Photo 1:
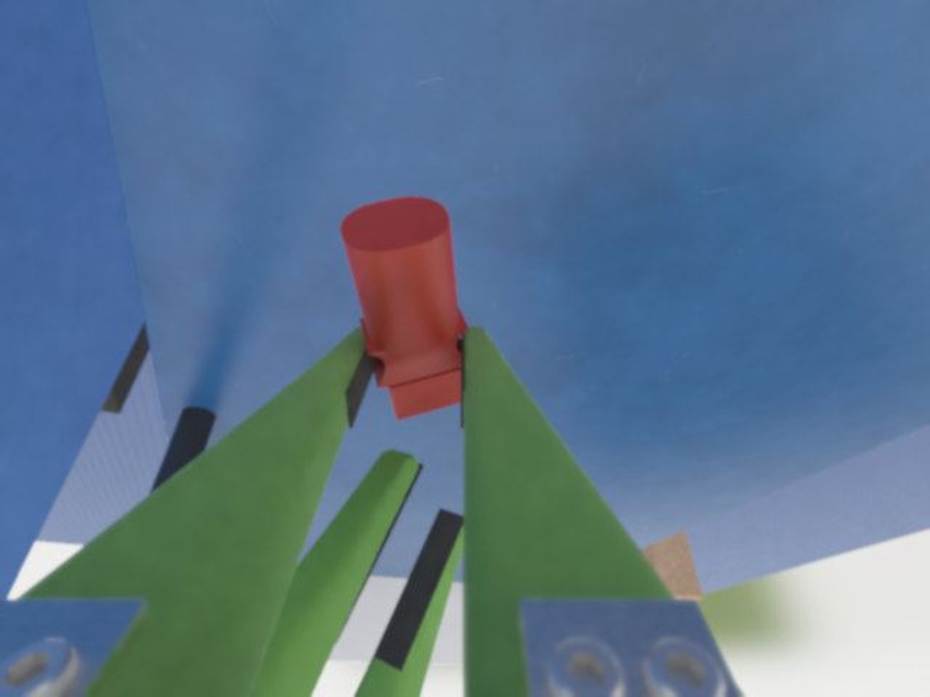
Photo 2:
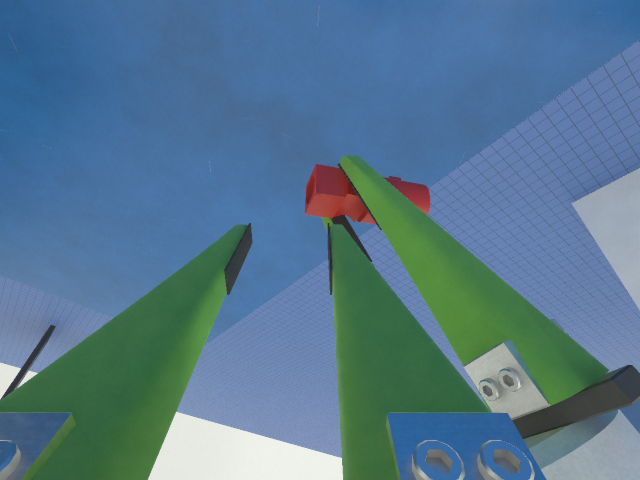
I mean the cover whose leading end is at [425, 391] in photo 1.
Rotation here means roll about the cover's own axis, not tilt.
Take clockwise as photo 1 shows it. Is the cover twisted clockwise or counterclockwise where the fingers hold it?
Counterclockwise
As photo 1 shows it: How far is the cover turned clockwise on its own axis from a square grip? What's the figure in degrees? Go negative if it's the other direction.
-17.4
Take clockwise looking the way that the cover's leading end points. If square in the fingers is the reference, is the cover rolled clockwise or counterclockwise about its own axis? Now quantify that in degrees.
Counterclockwise, 17.4°
